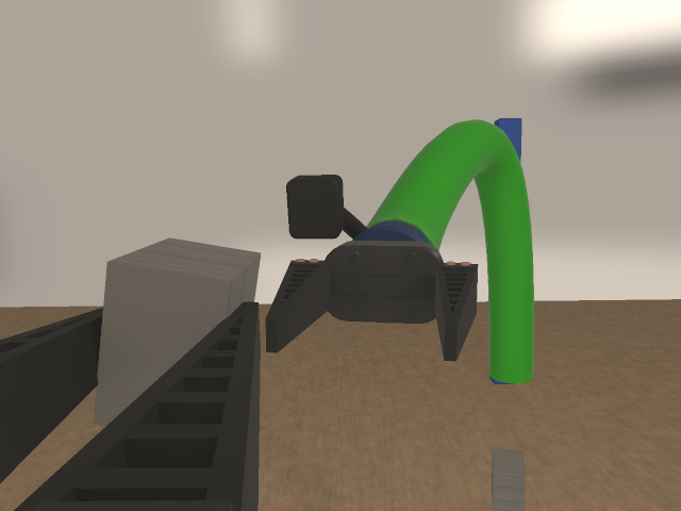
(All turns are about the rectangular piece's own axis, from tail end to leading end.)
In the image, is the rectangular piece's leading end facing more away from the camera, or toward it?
away

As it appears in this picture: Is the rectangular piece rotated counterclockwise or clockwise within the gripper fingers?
clockwise

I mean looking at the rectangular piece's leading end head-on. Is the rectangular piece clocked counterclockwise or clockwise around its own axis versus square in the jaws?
counterclockwise
